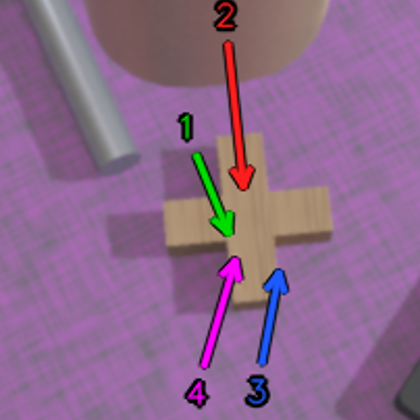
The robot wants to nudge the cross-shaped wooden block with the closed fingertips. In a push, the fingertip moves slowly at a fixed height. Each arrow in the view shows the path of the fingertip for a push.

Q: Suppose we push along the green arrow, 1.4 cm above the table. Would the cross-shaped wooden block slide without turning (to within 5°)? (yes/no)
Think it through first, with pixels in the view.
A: The push goes from (196, 155) to (228, 232).
In the view, it goes mostly down.
The center of mass is at (247, 222).
The push's line passes left of the center of mass.
Pushing down, left of the center of mass, turns it counterclockwise.
Answer: no
